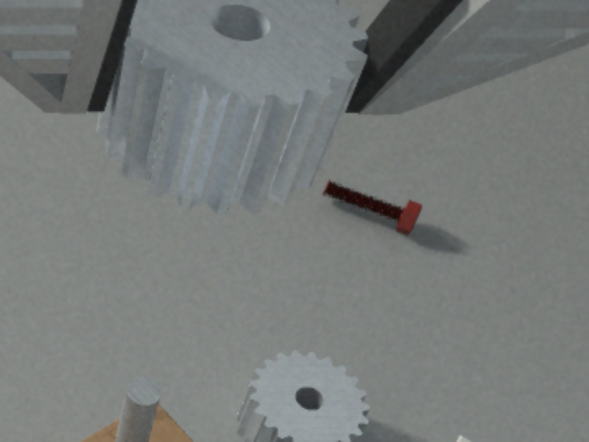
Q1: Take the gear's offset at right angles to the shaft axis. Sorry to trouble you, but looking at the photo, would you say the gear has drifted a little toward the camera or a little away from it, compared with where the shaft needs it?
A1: toward
